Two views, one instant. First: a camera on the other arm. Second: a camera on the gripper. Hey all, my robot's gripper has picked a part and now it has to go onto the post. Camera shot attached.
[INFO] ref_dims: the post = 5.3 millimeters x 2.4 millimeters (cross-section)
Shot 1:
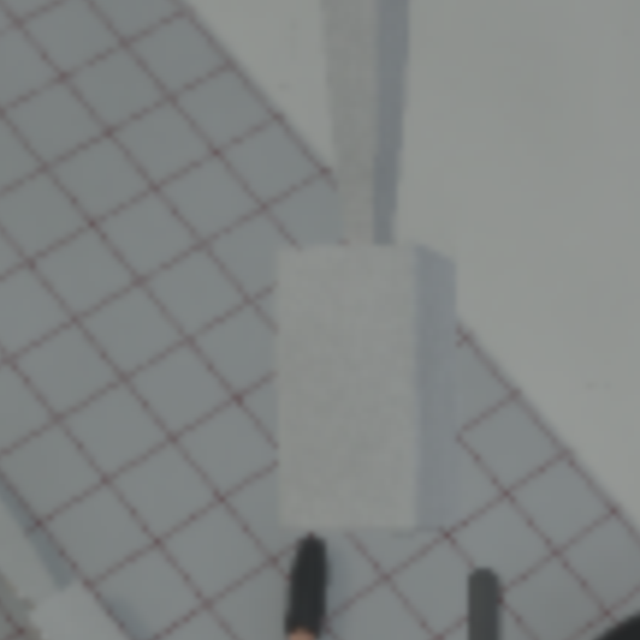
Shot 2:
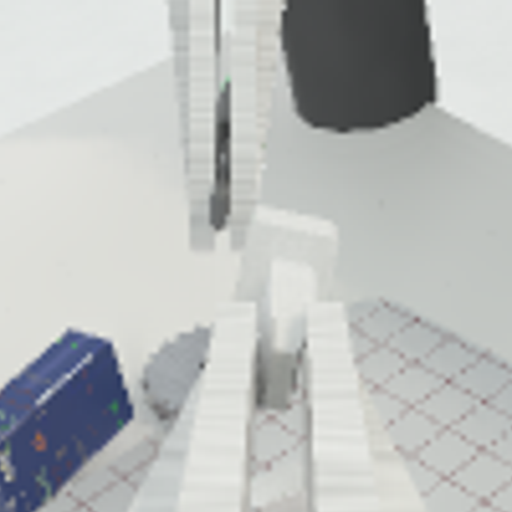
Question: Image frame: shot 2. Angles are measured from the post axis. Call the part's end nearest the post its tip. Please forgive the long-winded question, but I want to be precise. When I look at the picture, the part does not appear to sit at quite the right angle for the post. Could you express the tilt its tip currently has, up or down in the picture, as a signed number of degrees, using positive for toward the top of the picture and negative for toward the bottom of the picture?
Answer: -5°

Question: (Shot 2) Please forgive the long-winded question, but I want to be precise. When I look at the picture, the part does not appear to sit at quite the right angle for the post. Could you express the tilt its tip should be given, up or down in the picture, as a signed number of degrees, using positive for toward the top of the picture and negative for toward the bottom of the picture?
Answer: +5°

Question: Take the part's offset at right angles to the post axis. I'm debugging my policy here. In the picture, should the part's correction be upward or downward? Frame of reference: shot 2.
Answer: Upward

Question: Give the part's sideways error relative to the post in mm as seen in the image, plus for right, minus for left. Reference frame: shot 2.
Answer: +9 mm

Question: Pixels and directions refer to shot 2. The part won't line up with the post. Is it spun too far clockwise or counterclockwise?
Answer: It's spun 12° too far clockwise.

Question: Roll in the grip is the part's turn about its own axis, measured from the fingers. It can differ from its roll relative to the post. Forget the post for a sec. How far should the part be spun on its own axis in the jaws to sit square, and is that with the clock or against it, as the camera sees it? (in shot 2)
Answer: 12 degrees against the clock

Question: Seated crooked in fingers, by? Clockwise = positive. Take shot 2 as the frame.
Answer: +12°

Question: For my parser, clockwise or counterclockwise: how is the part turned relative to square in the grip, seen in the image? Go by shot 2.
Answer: clockwise
